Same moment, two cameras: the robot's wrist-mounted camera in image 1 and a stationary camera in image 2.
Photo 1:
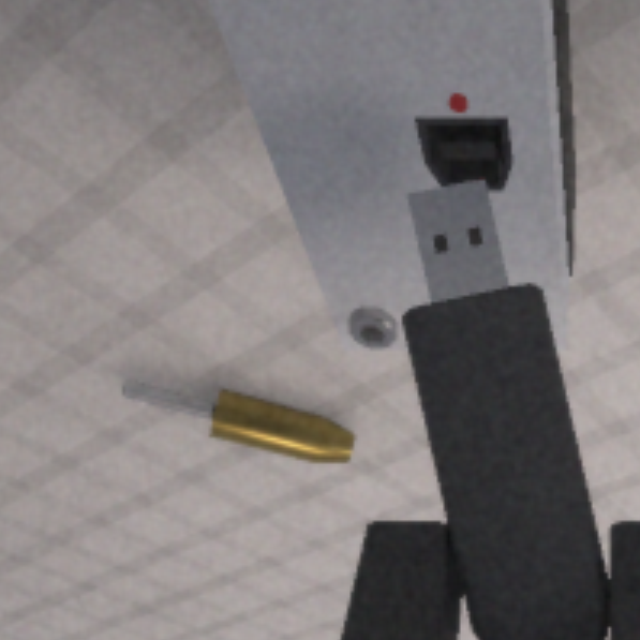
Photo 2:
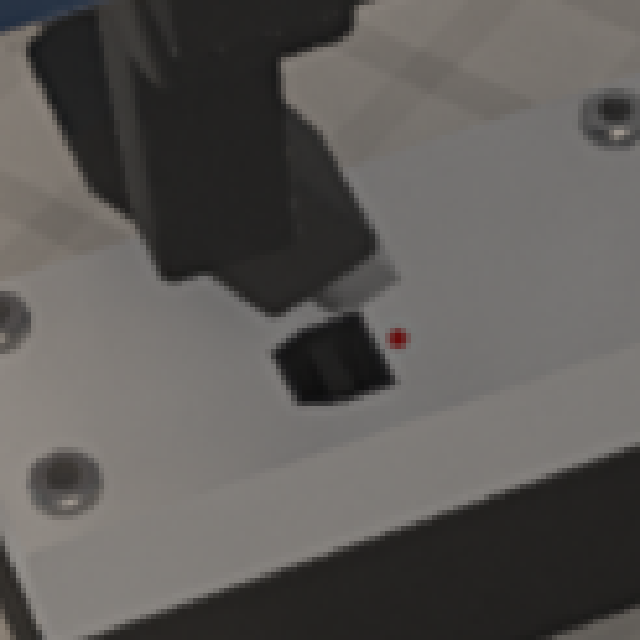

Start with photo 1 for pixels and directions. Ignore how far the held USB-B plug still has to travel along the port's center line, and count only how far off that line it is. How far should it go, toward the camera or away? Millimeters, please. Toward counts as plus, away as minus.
-3 mm
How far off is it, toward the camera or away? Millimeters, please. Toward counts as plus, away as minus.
+3 mm
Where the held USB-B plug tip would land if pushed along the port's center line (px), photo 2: (359, 348)
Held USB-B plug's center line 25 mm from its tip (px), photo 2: (229, 173)
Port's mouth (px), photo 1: (467, 155)
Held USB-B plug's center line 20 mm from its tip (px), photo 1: (492, 387)
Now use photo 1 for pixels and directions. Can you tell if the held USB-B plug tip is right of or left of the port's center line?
Left
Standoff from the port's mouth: 11 mm
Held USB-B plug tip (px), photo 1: (450, 200)
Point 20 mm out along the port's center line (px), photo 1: (453, 287)
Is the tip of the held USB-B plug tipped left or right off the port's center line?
Left
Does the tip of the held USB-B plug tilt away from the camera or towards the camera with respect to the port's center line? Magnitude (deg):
23 degrees towards
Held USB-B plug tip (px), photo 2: (350, 267)
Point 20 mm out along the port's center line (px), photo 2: (312, 210)
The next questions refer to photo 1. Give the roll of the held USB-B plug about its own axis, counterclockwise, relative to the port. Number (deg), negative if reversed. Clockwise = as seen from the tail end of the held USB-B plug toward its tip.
0
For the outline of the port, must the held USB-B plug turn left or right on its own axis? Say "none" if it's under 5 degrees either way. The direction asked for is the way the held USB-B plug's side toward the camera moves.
none
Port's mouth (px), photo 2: (330, 362)
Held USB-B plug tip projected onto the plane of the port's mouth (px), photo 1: (458, 132)
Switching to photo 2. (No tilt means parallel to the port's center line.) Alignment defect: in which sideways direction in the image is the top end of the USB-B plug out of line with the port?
Left
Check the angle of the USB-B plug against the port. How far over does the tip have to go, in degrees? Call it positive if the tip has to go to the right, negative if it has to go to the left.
-21°
